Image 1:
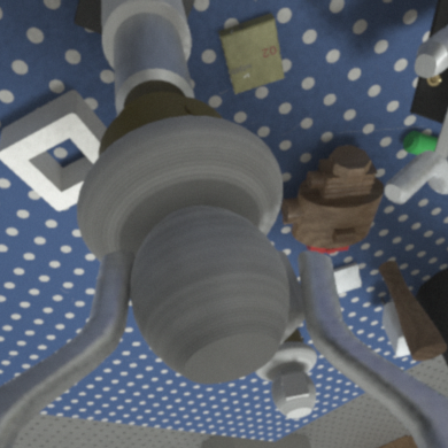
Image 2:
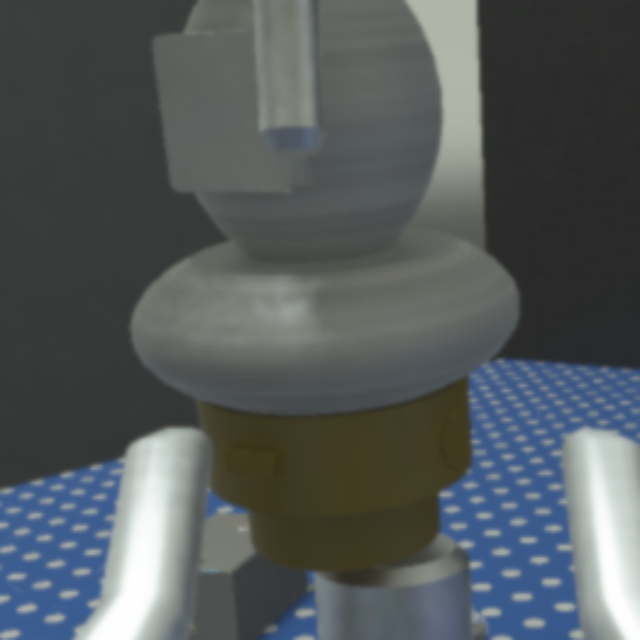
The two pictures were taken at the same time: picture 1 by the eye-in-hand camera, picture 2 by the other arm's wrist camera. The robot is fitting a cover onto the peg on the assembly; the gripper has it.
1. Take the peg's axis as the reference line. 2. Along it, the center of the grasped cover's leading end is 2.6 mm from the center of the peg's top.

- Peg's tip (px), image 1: (156, 110)
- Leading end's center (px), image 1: (159, 133)
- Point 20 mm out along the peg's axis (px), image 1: (162, 154)
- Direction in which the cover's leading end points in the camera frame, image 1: [-0.26, -0.76, 0.60]
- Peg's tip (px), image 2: (390, 547)
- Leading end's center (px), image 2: (346, 532)
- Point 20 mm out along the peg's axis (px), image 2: (382, 411)
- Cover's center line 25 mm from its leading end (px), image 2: (331, 364)
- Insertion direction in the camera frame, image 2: [0.06, 0.97, 0.25]
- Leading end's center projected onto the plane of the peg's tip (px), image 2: (347, 549)
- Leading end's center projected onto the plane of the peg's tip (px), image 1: (158, 128)
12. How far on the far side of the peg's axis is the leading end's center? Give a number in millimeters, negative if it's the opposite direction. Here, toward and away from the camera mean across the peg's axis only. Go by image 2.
0.5
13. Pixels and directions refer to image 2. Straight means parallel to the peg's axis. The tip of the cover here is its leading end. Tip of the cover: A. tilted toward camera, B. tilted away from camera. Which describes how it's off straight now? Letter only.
B
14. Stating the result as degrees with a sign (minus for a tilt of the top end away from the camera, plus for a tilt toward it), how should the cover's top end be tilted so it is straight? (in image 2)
-6°
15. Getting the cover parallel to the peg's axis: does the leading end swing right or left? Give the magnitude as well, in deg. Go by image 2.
1 degree left
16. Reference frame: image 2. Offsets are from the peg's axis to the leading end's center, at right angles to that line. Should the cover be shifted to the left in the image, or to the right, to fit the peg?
It should be shifted to the right.
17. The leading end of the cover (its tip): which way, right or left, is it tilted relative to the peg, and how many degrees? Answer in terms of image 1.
Left, 6°
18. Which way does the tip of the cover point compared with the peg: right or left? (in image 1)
Left
